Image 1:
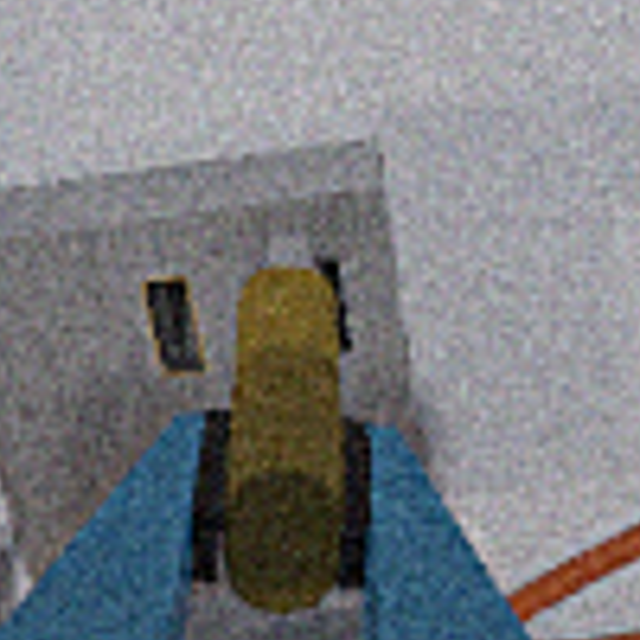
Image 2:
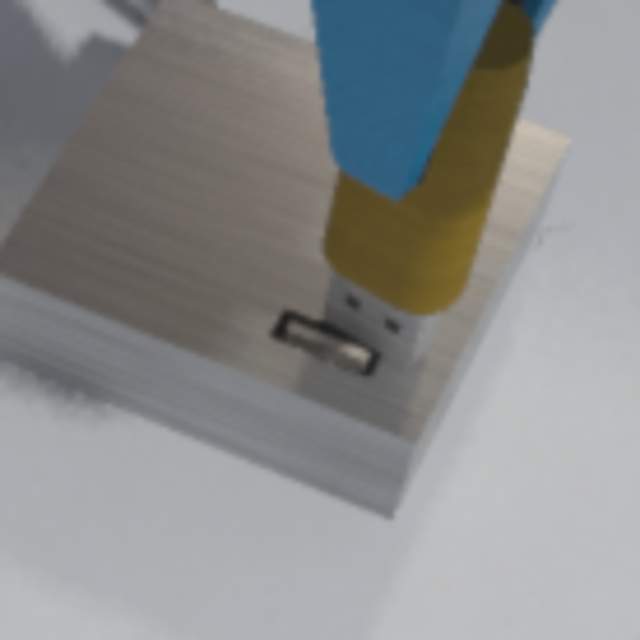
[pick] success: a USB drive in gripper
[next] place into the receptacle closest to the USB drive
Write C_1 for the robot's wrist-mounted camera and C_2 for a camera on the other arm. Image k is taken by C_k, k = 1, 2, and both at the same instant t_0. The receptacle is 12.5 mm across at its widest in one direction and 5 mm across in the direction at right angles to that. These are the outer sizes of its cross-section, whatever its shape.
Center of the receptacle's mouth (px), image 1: [323, 309]
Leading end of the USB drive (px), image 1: [285, 280]
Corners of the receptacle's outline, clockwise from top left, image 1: [294, 264], [337, 258], [352, 353], [310, 358]
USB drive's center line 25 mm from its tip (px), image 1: [284, 394]
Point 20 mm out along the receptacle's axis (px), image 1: [321, 400]
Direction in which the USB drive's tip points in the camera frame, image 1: [0.02, -0.48, 0.88]
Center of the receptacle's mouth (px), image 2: [326, 342]
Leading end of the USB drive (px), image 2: [375, 332]
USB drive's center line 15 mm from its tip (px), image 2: [397, 248]
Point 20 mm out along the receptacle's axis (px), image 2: [356, 225]
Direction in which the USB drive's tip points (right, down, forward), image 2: [0.00, 0.55, 0.84]
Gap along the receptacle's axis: 0 mm
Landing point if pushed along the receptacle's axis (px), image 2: [375, 334]
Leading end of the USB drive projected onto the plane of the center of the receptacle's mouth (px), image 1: [286, 279]
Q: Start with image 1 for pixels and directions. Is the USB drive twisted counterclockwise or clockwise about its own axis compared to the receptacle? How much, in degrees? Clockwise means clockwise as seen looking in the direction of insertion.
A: 12° clockwise
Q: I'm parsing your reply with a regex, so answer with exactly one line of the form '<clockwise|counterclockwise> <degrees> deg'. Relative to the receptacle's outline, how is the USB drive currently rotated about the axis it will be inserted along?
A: clockwise 12 deg
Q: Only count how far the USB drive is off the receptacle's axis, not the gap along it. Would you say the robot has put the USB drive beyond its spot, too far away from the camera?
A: No
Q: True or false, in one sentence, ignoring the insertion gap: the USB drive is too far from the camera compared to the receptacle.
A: False, it is not too far from the camera.
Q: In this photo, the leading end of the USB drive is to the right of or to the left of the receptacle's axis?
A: Left
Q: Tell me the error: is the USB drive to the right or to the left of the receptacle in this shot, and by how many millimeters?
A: To the left, 5 millimeters
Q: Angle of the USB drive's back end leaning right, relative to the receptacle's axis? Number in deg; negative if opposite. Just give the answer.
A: 2
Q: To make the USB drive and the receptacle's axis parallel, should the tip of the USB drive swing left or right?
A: Right
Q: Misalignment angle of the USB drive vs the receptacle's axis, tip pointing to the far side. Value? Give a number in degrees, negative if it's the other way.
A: 0
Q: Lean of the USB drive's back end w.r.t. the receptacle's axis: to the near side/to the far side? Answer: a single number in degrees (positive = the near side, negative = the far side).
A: 0
